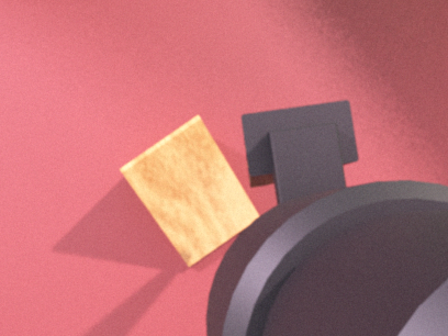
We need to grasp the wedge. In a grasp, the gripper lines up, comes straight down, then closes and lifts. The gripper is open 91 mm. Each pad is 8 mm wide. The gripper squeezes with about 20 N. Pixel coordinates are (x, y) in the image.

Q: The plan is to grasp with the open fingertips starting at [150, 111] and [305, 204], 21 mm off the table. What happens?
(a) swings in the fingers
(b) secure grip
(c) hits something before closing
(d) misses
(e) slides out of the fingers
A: e
